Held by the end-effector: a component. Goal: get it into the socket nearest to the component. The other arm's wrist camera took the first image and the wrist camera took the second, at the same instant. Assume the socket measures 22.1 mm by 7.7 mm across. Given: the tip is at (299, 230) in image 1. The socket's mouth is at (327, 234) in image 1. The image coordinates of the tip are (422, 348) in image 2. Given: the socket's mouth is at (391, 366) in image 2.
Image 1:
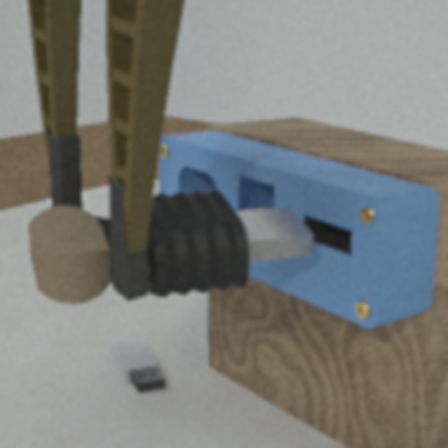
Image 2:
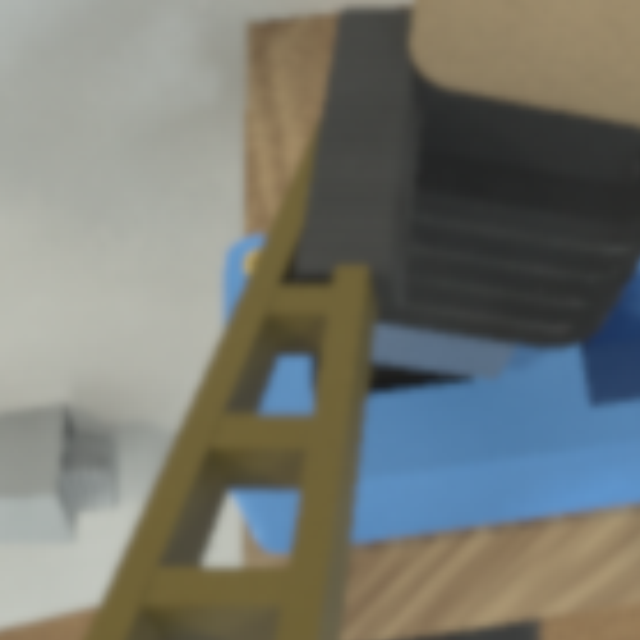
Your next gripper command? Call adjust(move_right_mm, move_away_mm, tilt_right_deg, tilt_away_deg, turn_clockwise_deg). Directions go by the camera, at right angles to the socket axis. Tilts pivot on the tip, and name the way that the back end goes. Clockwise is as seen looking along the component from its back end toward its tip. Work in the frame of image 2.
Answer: adjust(-4.5, 1.9, -17, 1, -9)
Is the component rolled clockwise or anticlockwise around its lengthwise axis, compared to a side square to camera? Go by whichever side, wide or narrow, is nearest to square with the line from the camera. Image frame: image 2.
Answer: anticlockwise
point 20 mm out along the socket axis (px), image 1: (275, 245)
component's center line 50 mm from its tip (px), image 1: (136, 246)
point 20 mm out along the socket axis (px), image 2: (375, 297)
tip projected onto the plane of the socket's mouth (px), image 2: (426, 370)
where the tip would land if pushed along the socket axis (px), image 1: (317, 226)
